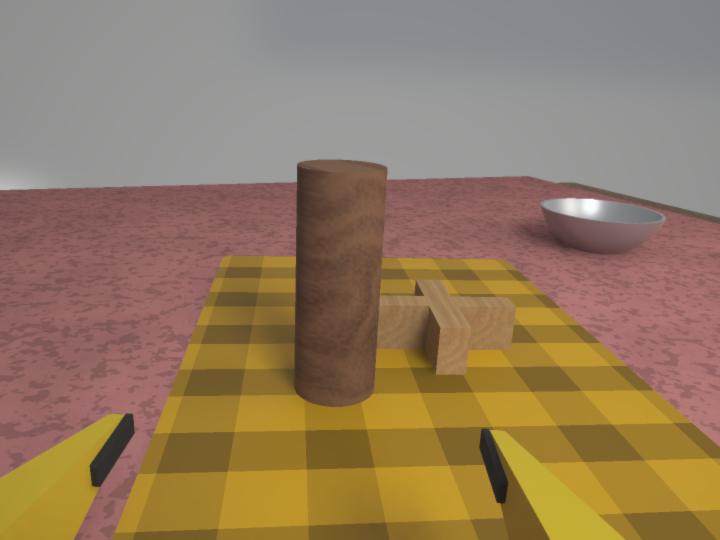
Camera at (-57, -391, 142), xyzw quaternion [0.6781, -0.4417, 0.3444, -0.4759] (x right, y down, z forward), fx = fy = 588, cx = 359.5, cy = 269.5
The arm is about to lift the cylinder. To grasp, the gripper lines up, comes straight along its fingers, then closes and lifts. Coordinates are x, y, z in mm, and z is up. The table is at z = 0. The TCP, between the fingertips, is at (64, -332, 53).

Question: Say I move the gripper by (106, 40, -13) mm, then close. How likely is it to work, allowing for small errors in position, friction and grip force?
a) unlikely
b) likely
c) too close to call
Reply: b

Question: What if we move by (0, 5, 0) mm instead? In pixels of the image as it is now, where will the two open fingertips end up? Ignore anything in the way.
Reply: (118, 417) and (459, 432)

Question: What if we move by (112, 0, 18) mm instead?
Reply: (320, 252) and (535, 261)

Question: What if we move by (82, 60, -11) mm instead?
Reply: (161, 313) and (374, 323)

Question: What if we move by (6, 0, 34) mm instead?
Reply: (143, 294) and (499, 310)

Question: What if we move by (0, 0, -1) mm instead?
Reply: (134, 425) and (479, 439)

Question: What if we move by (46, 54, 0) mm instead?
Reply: (107, 323) and (357, 334)

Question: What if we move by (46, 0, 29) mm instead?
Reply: (232, 269) and (517, 282)
